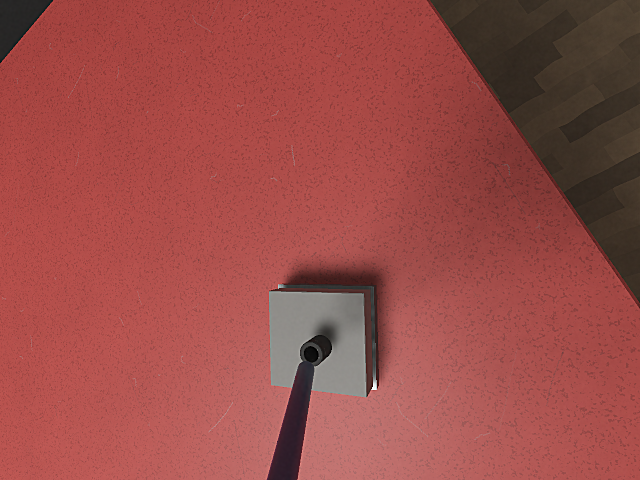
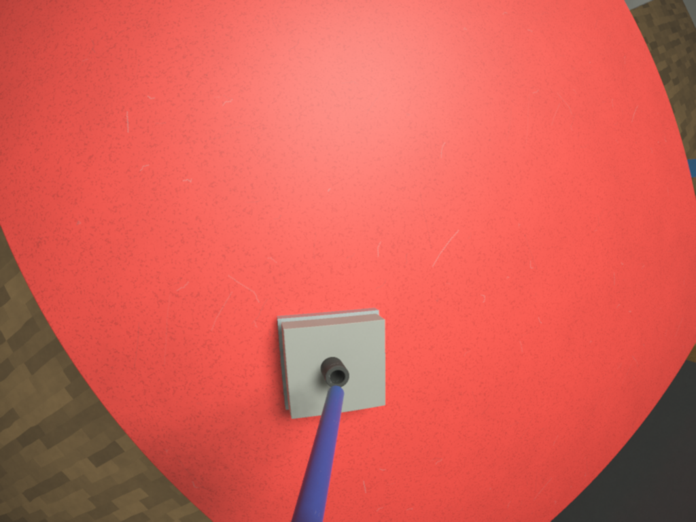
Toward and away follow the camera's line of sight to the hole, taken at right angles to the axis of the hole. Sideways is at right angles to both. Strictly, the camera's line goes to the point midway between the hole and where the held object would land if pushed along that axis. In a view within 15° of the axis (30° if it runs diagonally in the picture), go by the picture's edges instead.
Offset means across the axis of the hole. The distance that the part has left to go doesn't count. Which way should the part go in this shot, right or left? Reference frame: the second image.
It should go right.
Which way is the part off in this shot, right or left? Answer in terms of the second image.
It's off to the left.
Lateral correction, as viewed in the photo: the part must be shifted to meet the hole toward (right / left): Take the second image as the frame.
Right
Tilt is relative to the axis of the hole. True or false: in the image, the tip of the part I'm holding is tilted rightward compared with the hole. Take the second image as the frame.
True
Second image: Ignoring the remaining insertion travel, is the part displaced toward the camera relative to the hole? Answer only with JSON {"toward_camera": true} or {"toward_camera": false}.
{"toward_camera": true}
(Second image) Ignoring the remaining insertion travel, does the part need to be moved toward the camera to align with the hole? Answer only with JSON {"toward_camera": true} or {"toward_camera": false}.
{"toward_camera": false}
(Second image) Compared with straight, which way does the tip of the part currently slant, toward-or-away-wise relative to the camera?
Away from the camera
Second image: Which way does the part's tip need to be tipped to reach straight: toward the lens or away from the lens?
Toward the lens, by 11°.
